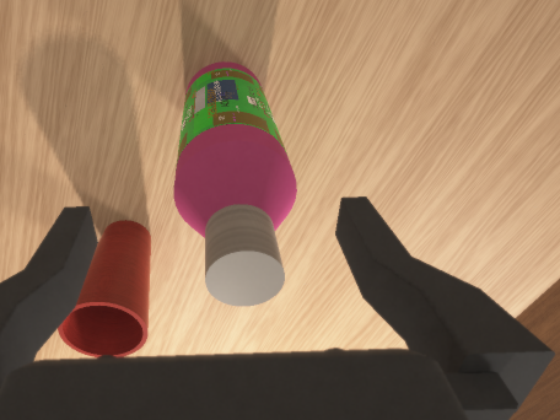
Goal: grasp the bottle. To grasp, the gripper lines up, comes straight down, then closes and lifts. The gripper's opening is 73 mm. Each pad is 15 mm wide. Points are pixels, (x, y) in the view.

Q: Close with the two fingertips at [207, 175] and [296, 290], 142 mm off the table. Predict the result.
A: It's held firmly, and lifts cleanly.
